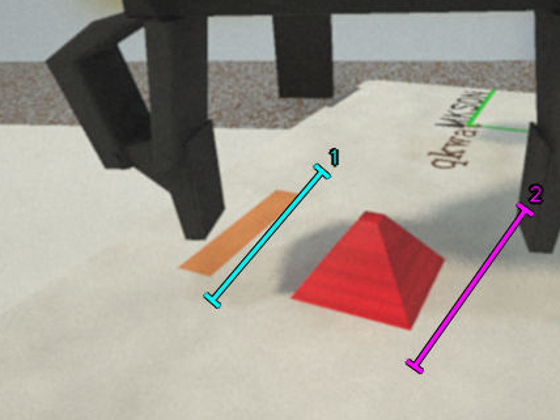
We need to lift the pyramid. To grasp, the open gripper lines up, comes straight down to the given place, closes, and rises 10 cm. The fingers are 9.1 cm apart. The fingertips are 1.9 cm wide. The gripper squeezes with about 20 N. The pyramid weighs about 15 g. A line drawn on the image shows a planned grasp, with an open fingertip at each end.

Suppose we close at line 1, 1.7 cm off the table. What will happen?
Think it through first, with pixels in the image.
Open fingertips: [212, 300] and [322, 171]
Way in: clear.
Between the pads: nothing. They close 1.5 cm to the side of it.
Answer: The fingers miss it, and close on air.
